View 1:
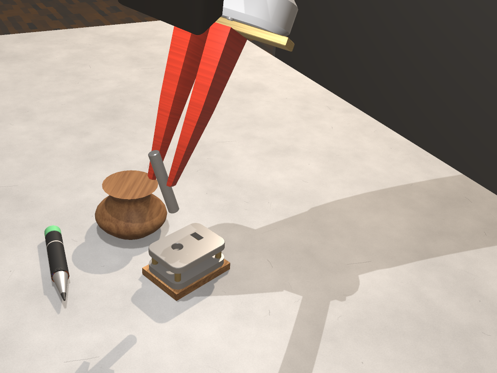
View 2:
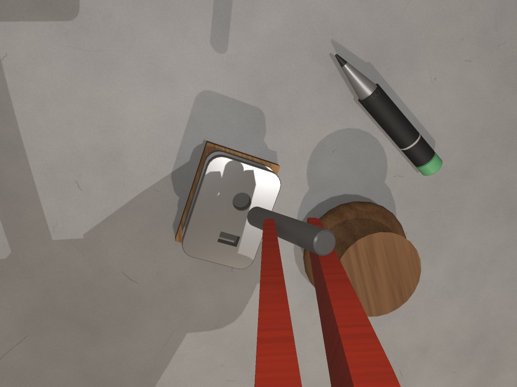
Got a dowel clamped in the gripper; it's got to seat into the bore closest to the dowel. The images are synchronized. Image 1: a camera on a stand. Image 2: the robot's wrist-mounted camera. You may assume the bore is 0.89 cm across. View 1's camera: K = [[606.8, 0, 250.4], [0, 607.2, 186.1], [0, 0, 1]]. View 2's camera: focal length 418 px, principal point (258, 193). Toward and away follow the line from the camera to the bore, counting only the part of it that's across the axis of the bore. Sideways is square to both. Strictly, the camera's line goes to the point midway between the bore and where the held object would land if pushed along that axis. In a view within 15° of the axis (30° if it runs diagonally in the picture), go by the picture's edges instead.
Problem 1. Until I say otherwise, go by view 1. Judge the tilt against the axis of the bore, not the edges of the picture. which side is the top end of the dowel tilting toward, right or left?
left
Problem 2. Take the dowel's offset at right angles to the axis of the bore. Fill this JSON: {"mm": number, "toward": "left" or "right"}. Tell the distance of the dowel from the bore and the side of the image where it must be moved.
{"mm": 2.6, "toward": "right"}
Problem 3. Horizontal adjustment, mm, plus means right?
2.6 mm
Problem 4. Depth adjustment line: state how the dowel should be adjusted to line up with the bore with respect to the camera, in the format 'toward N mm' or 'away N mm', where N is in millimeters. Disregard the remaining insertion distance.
away 2.3 mm
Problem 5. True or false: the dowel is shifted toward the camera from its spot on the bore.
True
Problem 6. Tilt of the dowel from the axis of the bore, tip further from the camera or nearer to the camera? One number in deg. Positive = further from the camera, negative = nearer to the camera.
-3
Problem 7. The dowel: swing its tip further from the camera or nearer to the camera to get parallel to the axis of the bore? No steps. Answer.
Further
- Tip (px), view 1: (174, 210)
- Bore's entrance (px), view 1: (177, 246)
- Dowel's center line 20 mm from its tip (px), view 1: (166, 188)
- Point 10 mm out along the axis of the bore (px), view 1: (177, 236)
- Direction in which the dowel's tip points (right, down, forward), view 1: [0.23, 0.84, 0.50]
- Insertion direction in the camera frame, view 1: [-0.07, 0.85, 0.52]
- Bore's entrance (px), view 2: (242, 201)
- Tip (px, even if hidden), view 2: (255, 216)
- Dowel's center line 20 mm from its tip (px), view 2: (278, 225)
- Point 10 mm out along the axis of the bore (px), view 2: (244, 207)
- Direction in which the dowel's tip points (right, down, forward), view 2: [-0.44, -0.12, 0.89]
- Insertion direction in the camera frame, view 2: [-0.17, -0.24, 0.96]
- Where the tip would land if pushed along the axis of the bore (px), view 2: (244, 195)
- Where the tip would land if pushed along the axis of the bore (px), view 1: (173, 248)
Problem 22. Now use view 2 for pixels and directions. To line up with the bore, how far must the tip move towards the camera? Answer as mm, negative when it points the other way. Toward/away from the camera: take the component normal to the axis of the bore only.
-2.5
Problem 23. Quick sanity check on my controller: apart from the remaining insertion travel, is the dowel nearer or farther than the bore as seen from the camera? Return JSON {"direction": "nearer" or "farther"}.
{"direction": "nearer"}
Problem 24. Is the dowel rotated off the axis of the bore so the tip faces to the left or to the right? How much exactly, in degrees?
17 degrees left
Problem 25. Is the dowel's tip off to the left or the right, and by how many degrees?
The left, 17°
